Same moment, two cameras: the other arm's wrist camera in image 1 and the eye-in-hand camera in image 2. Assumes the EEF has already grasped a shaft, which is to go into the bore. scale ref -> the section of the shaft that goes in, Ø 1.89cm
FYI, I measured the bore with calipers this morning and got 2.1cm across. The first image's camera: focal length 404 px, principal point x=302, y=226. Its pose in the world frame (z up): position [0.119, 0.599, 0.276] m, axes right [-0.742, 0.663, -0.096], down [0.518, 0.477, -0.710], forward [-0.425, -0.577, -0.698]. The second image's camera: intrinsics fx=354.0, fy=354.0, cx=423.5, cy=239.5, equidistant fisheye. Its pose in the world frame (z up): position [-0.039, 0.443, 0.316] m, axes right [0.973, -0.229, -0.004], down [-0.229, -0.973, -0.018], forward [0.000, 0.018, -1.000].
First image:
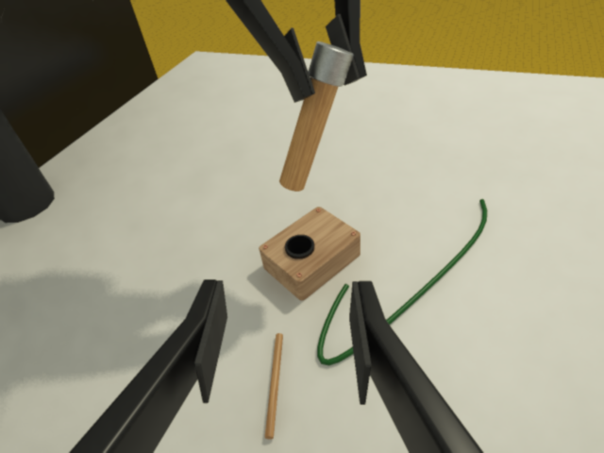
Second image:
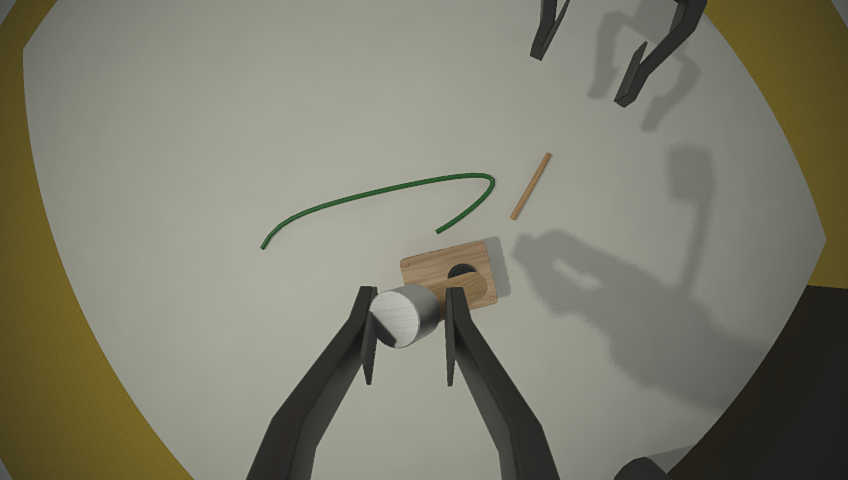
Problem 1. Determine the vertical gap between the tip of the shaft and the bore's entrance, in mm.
64.0 mm

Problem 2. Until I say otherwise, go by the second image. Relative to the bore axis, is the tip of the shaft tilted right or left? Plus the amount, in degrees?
right, 27°

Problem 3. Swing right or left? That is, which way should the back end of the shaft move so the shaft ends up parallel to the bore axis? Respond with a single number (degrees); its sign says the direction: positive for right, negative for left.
27

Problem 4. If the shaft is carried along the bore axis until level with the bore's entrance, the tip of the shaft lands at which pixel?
x=463, y=277

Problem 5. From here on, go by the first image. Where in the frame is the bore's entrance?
x=299, y=244

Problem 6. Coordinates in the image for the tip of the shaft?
x=291, y=185

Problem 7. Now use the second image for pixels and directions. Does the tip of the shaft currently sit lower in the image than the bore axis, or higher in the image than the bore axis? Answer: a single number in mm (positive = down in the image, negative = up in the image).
-1.2

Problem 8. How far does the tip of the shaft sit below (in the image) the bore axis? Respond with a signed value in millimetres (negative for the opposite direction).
-1.2

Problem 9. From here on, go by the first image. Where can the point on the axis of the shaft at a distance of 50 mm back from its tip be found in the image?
x=312, y=119

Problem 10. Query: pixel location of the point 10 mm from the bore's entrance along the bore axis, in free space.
x=298, y=236

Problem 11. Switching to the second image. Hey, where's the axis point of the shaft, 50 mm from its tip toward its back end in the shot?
x=441, y=300

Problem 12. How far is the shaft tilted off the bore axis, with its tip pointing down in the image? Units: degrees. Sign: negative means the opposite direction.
-2

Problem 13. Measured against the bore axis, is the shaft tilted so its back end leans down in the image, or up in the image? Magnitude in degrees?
down, 2°

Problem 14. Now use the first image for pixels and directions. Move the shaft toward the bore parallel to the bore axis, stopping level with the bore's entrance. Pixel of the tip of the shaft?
x=300, y=245

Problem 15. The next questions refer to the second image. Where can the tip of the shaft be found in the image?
x=473, y=286

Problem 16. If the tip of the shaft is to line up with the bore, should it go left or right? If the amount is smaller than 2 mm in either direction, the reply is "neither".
neither

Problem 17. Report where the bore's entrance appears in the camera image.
x=463, y=279

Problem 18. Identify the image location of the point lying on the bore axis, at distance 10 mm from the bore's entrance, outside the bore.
x=464, y=280

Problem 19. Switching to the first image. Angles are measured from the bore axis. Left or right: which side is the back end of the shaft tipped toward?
Right

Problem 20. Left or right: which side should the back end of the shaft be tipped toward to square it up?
Left
